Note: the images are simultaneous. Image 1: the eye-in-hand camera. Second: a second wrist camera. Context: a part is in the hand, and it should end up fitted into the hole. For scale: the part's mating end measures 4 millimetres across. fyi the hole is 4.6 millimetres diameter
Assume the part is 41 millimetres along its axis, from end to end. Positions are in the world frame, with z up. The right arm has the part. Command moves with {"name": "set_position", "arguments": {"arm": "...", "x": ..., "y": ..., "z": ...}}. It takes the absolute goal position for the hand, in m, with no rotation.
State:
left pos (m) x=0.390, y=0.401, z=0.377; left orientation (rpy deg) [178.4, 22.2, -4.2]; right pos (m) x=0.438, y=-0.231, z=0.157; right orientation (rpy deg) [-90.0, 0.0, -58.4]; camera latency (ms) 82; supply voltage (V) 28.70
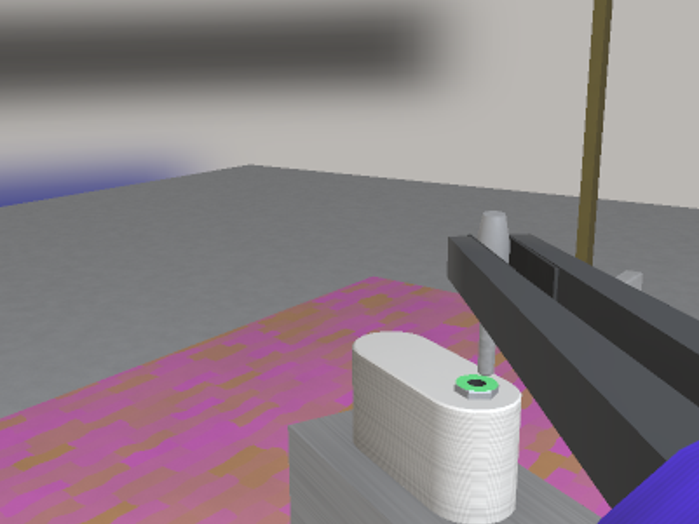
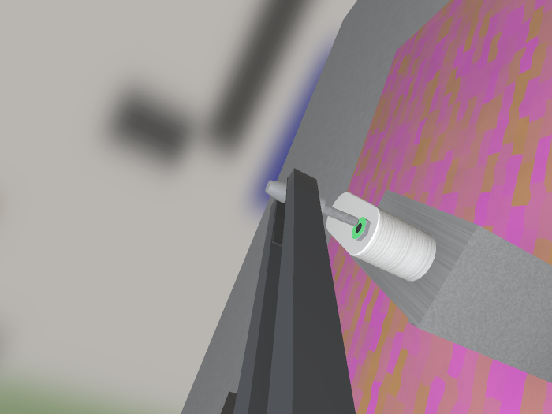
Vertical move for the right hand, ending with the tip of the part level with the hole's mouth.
{"name": "set_position", "arguments": {"arm": "right", "x": 0.438, "y": -0.231, "z": 0.155}}
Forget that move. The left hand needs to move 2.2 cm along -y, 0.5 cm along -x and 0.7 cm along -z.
{"name": "set_position", "arguments": {"arm": "left", "x": 0.385, "y": 0.379, "z": 0.370}}
